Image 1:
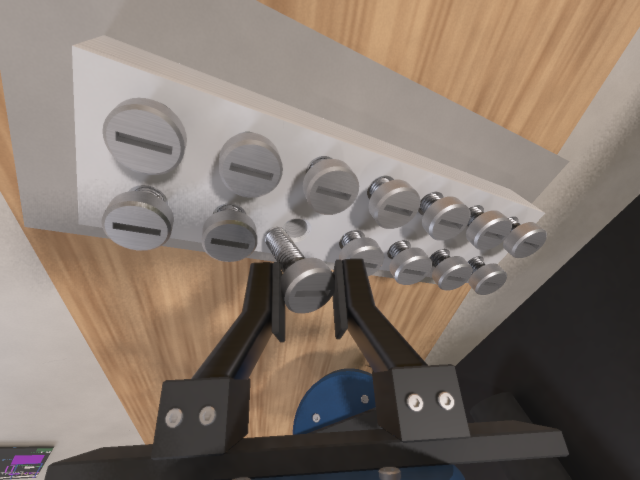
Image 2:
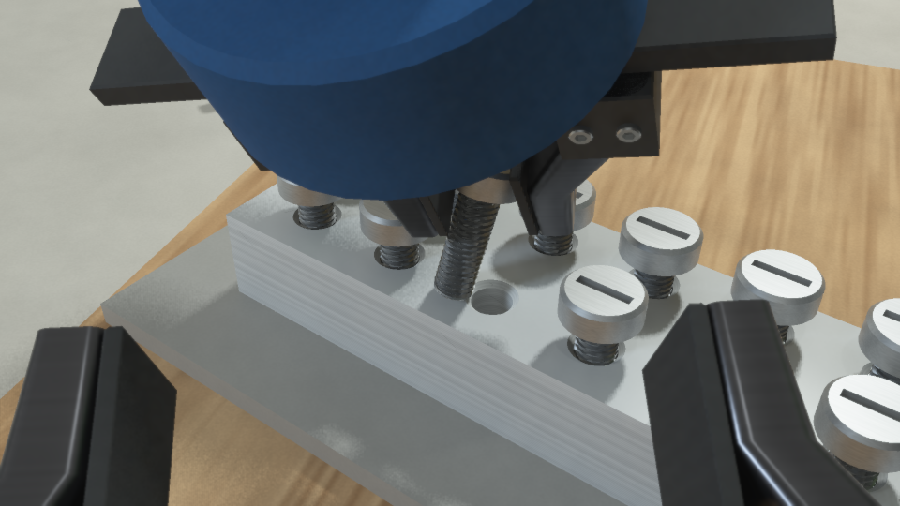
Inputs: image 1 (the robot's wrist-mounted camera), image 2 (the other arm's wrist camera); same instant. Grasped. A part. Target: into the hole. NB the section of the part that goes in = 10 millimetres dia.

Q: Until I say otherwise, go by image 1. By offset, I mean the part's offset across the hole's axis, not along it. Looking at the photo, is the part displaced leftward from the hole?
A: Yes

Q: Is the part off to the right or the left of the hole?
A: It's off to the left.

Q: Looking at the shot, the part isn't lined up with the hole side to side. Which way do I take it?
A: Right

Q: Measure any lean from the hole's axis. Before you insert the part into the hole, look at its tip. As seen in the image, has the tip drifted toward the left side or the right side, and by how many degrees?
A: The left side, 12.5 degrees

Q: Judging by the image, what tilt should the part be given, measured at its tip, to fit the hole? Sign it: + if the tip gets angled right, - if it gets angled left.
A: 12.5°

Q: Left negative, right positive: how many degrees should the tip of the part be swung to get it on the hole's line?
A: 12.5°

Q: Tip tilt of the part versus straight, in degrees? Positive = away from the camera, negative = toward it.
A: +3.4°

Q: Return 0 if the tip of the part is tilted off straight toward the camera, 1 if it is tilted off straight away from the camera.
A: 1
